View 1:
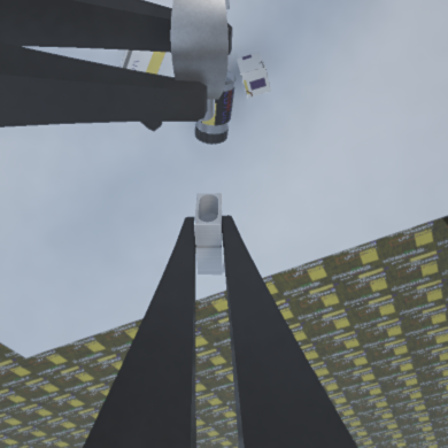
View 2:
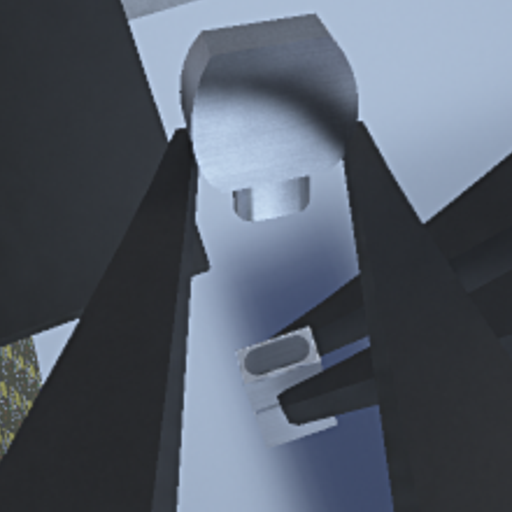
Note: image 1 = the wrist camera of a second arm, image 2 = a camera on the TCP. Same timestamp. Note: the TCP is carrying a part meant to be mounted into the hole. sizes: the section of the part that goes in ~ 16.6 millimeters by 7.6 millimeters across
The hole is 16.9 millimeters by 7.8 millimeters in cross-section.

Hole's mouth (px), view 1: (208,207)
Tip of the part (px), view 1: (202,105)
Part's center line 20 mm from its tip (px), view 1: (201,46)
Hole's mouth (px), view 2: (277,355)
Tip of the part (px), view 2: (272,205)
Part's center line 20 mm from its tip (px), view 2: (269,130)
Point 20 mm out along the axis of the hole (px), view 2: (261,304)
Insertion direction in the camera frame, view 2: [0.18, 0.80, 0.57]
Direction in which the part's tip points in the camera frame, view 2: [0.03, 0.86, 0.51]
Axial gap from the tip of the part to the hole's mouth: 49.4 mm
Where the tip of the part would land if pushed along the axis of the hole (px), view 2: (309,343)
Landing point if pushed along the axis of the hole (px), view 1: (208,222)
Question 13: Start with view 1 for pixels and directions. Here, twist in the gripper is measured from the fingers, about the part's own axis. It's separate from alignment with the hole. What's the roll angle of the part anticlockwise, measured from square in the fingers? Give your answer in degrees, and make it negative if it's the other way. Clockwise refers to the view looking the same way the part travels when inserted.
14
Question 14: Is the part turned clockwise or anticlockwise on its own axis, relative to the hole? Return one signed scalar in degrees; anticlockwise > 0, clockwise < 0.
2
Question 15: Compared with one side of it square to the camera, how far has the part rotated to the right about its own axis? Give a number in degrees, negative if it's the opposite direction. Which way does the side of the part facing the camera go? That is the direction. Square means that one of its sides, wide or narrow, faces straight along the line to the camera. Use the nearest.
-1
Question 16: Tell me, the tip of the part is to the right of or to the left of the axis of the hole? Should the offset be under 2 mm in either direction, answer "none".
none
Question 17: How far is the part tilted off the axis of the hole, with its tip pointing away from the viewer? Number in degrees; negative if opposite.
10
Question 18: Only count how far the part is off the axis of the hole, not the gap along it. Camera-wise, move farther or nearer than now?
Farther
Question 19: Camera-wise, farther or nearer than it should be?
Nearer
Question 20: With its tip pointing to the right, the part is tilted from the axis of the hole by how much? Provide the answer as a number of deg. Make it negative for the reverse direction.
-1
